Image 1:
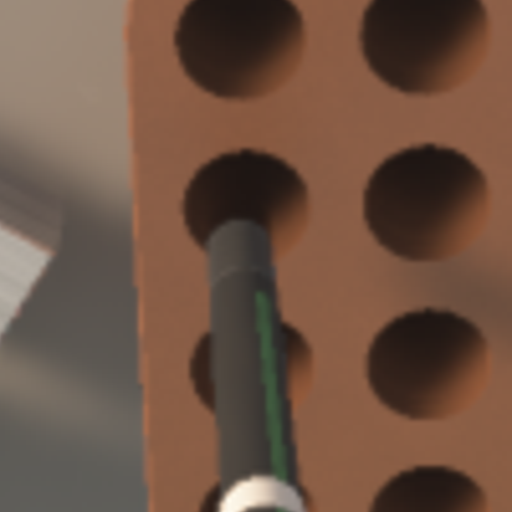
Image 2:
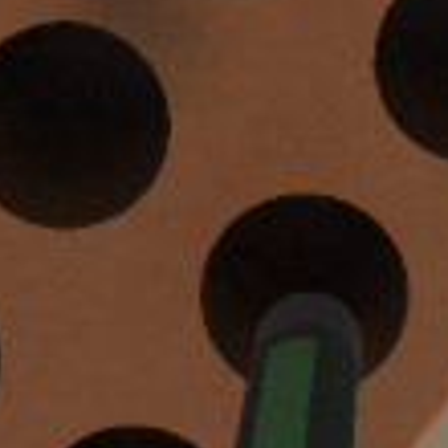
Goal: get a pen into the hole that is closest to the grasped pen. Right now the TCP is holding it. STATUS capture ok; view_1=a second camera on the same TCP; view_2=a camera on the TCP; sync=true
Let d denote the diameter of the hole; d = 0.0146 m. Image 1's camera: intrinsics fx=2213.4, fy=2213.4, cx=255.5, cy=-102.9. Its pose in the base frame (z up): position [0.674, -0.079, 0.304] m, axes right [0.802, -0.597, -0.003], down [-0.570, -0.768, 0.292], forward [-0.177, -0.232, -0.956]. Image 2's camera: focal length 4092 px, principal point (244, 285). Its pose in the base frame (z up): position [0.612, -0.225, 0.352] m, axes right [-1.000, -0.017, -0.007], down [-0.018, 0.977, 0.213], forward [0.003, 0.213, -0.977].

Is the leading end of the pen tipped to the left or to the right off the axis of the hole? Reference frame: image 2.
right
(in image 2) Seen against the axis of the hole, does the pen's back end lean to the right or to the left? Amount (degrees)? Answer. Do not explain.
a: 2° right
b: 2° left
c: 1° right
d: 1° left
b
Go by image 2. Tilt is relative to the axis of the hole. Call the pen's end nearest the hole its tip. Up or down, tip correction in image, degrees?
Up 2°
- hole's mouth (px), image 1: (246, 208)
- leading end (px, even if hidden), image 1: (239, 246)
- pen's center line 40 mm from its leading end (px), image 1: (256, 442)
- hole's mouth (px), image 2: (304, 295)
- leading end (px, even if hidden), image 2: (309, 342)
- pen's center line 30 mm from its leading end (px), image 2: (297, 437)
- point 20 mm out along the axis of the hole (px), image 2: (306, 362)
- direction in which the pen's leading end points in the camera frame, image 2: [0.04, -0.18, 0.98]
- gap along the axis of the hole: 10.6 mm
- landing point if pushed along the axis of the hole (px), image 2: (308, 307)
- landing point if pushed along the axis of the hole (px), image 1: (240, 204)
